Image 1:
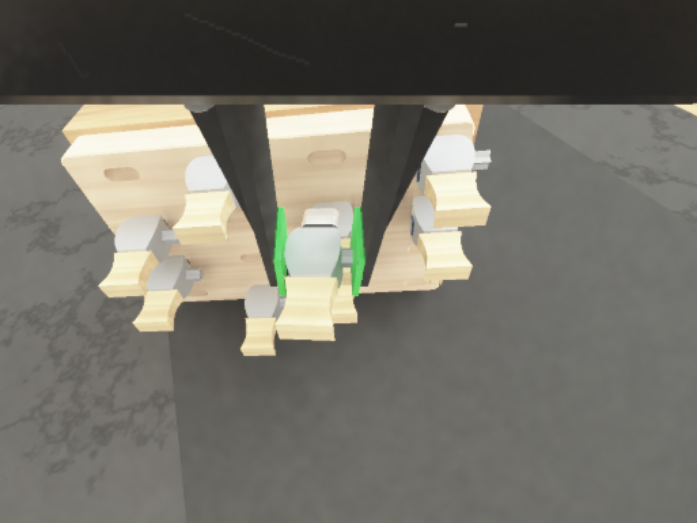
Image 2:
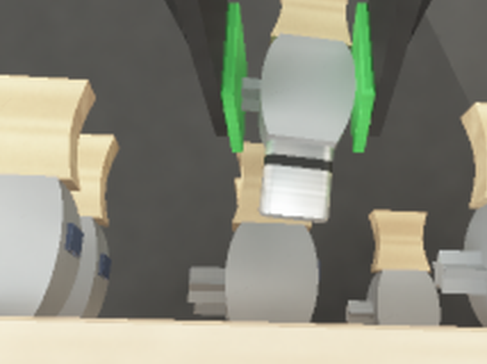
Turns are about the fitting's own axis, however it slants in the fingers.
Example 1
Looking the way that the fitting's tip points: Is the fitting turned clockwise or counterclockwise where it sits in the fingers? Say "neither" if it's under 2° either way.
counterclockwise
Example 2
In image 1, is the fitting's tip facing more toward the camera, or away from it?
away
